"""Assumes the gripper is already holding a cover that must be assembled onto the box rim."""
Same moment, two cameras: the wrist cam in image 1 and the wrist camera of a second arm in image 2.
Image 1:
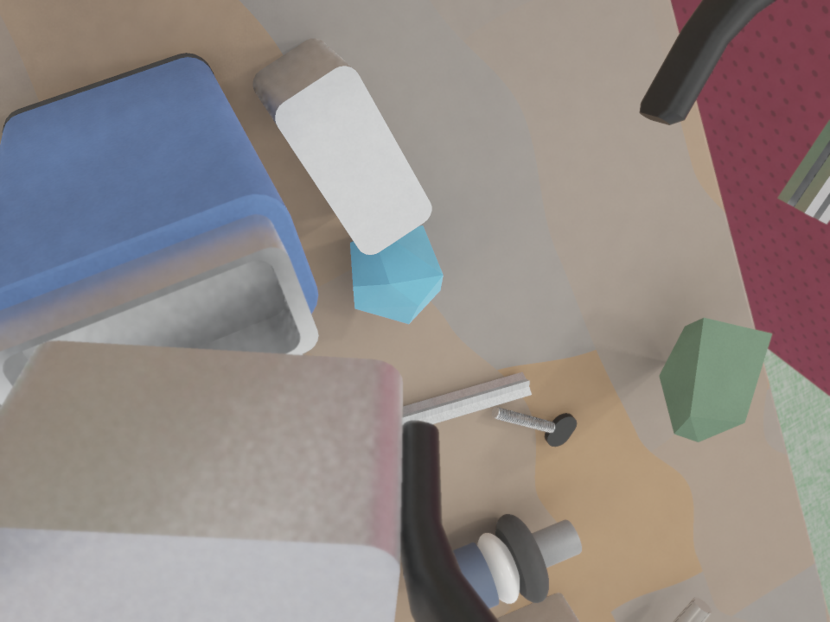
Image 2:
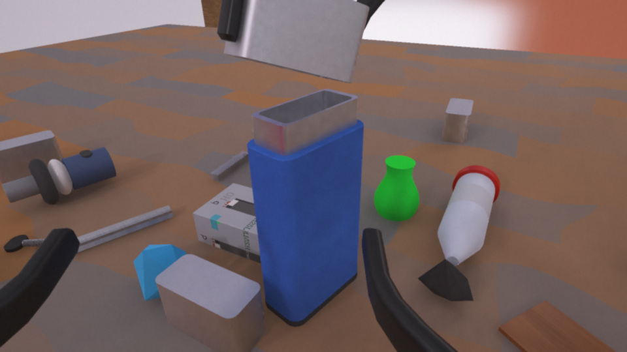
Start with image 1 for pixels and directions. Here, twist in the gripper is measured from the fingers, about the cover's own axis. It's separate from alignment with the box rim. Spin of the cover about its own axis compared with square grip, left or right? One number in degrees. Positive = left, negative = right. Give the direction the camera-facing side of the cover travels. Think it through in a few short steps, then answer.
Across its leading end, its midline runs from x=44, y=401 to x=399, y=421
Square in the fingers, that would run from x=47, y=411 to x=399, y=411
So it's rolled about 4° right
=> -4
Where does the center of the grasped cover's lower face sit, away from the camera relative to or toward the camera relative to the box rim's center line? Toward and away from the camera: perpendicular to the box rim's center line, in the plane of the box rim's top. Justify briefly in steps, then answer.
Image 1: leading end at x=223, y=411, box rim at x=160, y=353
Image 2: leading end at x=289, y=69, box rim at x=307, y=105
Let g be the gap along the axis, d the offset away from image 1's camera, and s the offset to the right in image 1
s ≈ 7.4 mm
In image 1 it looks 10.1 mm out along the axis: 0.55 g + 0.84 d - 0.04 s = 10.1
In image 2 it looks 15.1 mm out along the axis: 0.95 g + 0.27 d - 0.18 s = 15.1
Solving: g = 16.9 mm, d = 1.3 mm
=> away
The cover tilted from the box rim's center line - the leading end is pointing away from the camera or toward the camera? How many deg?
toward, 5 deg
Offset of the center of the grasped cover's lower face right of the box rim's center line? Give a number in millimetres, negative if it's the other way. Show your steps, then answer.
Leading end at x=223, y=411, box rim at x=160, y=353
Gap along the axis ≈ 17.0 mm
Pushed straight on, it lands at x=208, y=350
Its miss has a component of 46.9 px right
Scale that way ≈ 6.33 px/mm
Offset = 46.9 / 6.33 = 7.4 mm
=> 7.4
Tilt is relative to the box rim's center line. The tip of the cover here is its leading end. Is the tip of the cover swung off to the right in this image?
Yes.
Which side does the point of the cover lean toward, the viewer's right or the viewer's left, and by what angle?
The viewer's right, 20°
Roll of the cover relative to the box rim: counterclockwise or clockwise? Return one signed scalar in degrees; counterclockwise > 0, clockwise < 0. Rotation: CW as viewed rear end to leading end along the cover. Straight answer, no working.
-17
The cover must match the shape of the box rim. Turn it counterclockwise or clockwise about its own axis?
counterclockwise
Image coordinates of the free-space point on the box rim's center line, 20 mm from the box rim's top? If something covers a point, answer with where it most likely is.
x=173, y=428
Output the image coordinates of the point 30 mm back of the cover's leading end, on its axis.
x=175, y=588
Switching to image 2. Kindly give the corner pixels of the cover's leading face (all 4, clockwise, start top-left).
x=220, y=53, x=241, y=57, x=355, y=84, x=325, y=78
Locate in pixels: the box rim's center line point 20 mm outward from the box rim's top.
x=306, y=60
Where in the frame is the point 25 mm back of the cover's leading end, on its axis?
x=302, y=7
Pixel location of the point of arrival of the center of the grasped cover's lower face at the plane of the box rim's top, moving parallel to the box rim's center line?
x=291, y=107
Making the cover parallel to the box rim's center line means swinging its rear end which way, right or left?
left
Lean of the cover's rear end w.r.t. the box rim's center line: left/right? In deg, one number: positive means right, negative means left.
14
